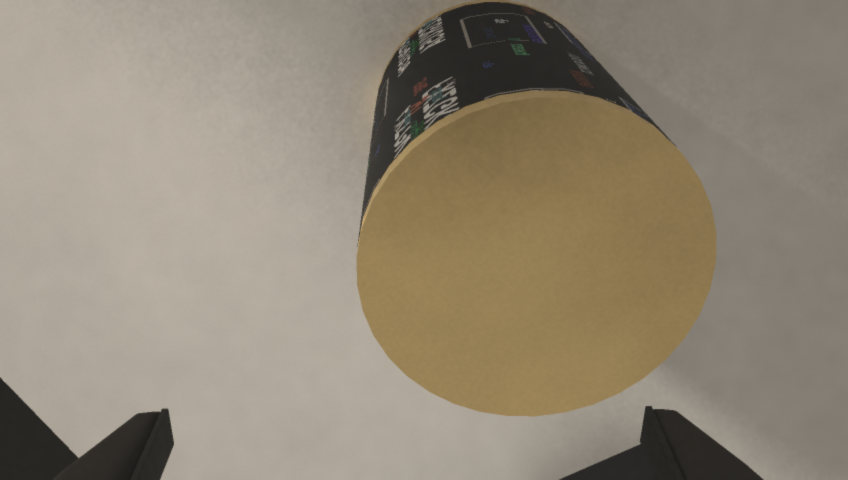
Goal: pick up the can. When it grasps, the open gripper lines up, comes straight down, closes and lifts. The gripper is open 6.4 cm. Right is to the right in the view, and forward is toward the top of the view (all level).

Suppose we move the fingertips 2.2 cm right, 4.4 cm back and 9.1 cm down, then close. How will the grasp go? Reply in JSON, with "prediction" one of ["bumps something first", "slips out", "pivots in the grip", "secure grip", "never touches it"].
{"prediction": "slips out"}
